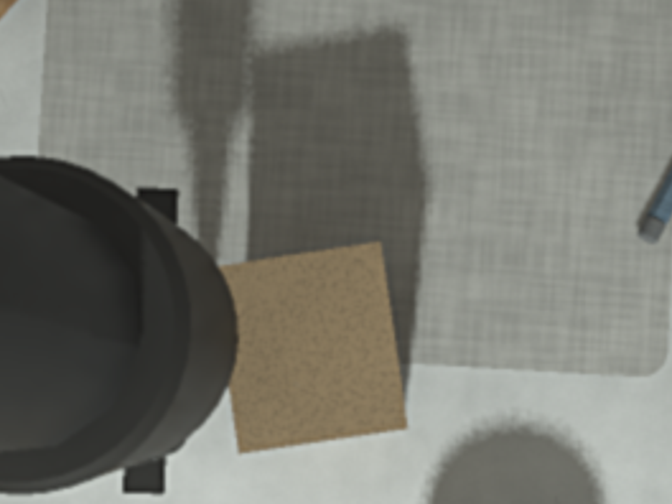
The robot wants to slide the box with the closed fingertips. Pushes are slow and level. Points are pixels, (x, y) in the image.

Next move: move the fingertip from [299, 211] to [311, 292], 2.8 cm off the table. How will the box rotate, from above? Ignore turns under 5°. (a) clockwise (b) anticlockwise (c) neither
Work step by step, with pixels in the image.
In the image, it goes mostly down.
The center of mass is at [317, 350].
The push's line passes through the center of mass.
Pushing down, through the center of mass, slides it with almost no turn.
Answer: c
